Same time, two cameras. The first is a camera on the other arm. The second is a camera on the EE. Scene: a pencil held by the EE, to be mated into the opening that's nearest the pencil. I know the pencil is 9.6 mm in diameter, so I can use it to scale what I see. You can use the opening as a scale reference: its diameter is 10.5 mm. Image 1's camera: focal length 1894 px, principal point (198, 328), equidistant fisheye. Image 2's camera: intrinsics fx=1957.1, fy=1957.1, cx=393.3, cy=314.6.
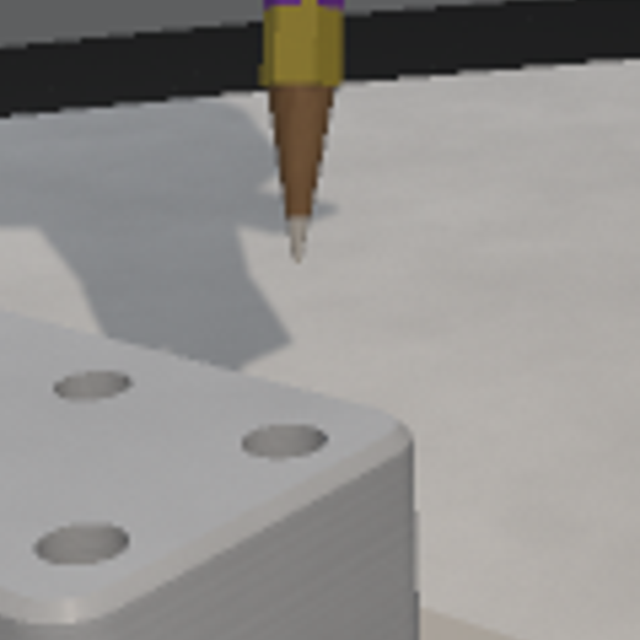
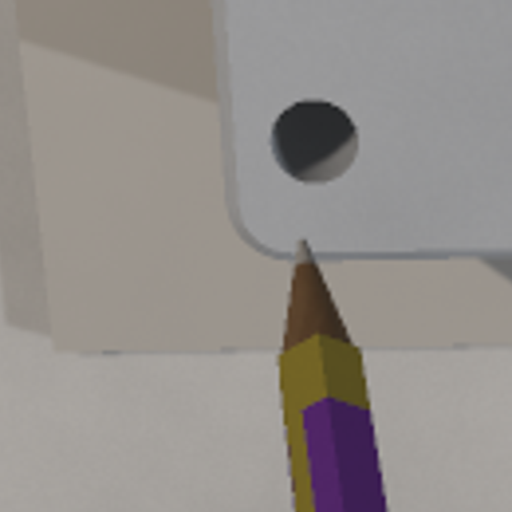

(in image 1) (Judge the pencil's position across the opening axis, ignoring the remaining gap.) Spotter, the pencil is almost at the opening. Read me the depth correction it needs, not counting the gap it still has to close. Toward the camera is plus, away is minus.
+3.0 mm
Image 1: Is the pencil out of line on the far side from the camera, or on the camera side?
On the far side from the camera, 3.0 mm.
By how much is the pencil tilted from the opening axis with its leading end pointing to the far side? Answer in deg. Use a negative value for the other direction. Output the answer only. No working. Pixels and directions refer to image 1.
-18
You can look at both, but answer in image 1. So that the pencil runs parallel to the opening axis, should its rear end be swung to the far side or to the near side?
Near side
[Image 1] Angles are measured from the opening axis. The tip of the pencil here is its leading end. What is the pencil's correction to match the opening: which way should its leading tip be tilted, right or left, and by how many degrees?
Right, 5 degrees
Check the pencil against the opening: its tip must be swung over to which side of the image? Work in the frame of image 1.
Right
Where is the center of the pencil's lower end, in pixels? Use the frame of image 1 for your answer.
(296, 262)
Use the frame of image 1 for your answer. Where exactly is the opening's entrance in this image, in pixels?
(284, 441)
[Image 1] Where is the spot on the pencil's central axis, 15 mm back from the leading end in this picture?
(300, 136)
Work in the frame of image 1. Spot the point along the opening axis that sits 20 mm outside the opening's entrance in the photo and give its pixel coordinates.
(273, 285)
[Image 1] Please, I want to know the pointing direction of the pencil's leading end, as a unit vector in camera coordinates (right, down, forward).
[-0.03, 1.00, 0.03]
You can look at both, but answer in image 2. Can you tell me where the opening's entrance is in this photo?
(314, 142)
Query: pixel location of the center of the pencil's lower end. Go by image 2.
(302, 242)
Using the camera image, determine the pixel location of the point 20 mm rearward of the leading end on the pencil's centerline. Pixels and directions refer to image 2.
(319, 363)
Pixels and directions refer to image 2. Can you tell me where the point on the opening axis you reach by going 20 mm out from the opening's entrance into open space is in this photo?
(303, 201)
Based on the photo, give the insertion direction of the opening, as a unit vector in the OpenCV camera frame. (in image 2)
[0.03, -0.40, 0.91]
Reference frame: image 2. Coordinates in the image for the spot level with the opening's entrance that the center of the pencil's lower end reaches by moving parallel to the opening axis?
(314, 175)
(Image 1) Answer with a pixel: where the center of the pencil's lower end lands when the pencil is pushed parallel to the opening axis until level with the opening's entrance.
(307, 430)
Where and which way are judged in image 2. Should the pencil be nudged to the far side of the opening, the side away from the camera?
No
